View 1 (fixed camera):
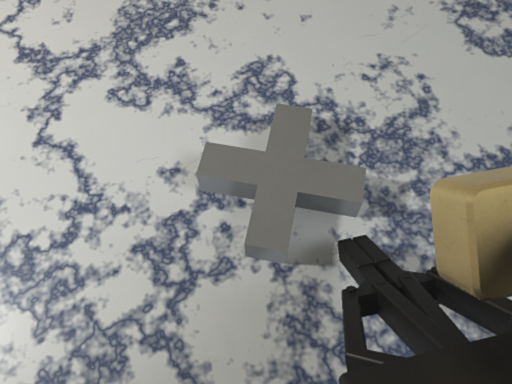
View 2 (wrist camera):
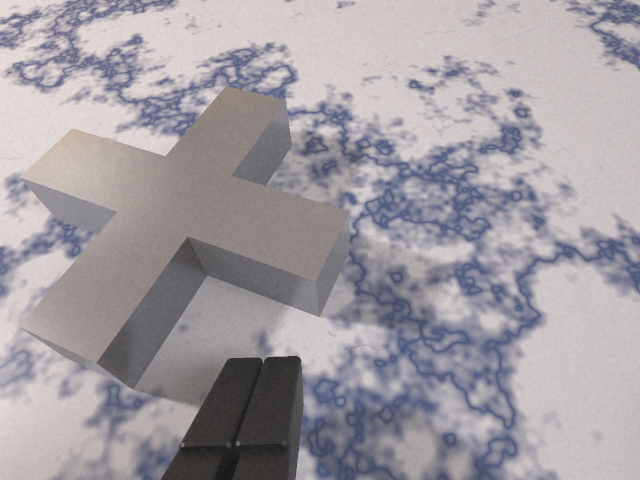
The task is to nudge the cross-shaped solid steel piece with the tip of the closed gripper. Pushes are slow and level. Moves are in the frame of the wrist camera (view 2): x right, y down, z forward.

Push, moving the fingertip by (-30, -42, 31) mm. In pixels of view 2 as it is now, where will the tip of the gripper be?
(182, 222)

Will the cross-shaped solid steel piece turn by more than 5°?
No.
